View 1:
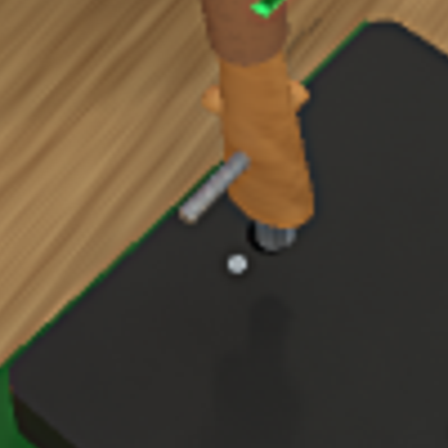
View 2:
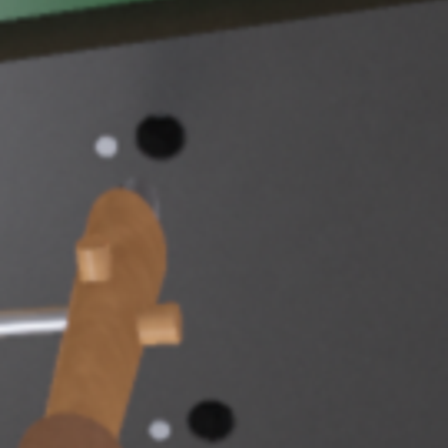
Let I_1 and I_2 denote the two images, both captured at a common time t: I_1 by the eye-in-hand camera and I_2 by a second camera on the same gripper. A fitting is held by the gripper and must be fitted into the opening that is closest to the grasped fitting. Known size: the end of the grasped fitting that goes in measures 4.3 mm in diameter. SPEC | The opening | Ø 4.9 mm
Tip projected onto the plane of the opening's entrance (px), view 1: (272, 261)
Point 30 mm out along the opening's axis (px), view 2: (160, 323)
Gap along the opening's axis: 6.3 mm
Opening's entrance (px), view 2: (160, 137)
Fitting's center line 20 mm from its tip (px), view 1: (262, 138)
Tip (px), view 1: (275, 234)
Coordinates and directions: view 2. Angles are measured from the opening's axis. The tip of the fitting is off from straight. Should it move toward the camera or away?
toward
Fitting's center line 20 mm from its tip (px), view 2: (109, 313)
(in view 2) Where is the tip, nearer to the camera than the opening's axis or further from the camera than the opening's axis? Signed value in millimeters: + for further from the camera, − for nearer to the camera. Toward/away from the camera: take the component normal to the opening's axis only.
3.0
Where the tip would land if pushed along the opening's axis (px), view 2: (139, 165)
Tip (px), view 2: (138, 198)
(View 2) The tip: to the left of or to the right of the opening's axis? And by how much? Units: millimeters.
2.1 mm left
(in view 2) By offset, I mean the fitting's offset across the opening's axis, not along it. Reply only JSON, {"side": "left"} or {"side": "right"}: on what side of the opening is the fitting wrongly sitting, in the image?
{"side": "left"}
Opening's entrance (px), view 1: (269, 234)
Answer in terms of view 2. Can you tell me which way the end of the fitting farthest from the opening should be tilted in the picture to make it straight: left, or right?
Right
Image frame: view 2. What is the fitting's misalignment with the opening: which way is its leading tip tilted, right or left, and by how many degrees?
Right, 6 degrees
